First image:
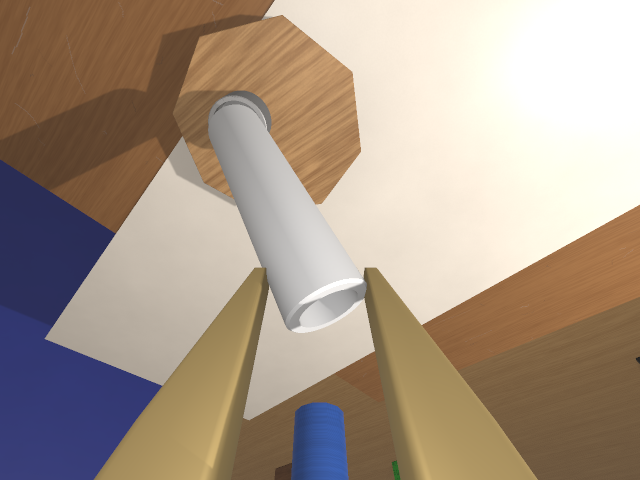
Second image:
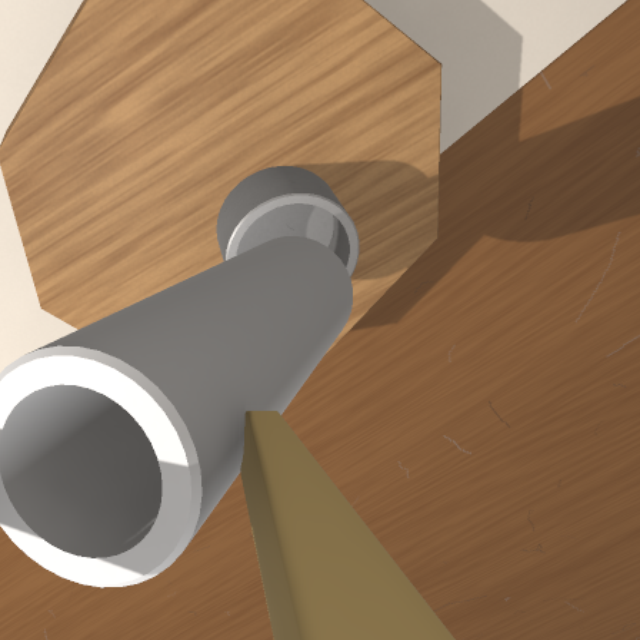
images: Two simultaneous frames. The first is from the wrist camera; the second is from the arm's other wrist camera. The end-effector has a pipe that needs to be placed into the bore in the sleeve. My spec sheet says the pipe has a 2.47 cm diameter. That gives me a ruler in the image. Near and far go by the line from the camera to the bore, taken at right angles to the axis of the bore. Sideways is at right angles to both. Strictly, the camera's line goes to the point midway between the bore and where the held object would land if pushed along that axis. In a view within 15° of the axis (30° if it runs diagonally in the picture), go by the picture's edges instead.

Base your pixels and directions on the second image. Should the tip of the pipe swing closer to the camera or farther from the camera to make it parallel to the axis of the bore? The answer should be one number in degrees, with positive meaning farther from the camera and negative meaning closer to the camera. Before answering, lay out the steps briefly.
Tip at (291, 295)
50 mm back along its center line: (220, 354)
If it were straight, that would be at (356, 450)
The difference has a component of 113.5 px closer to the camera
At about 5.34 px/mm, that's 113.5 / 5.34 = 21.3 mm
Its tail end leans asin(21.3 / 50) = 25° that way, so its tip points farther from the camera
Answer: -25
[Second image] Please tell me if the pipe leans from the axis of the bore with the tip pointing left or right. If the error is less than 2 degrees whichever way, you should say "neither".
Right
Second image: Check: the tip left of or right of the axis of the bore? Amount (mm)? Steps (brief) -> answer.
Tip at (291, 295), bore at (292, 257)
Gap along the axis ≈ 14.9 mm
Pushed straight in, it lands at (278, 264)
Its miss has a component of 15.9 px left
Scale that way ≈ 4.62 px/mm
Offset = 15.9 / 4.62 = 3.4 mm
Answer: Left, 3.4 mm
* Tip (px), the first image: (236, 131)
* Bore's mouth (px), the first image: (237, 128)
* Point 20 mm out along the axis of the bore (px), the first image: (227, 138)
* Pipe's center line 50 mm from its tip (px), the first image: (271, 199)
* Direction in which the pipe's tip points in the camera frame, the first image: [-0.42, -0.72, 0.56]
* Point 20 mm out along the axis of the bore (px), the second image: (312, 299)
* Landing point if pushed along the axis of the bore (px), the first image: (242, 124)
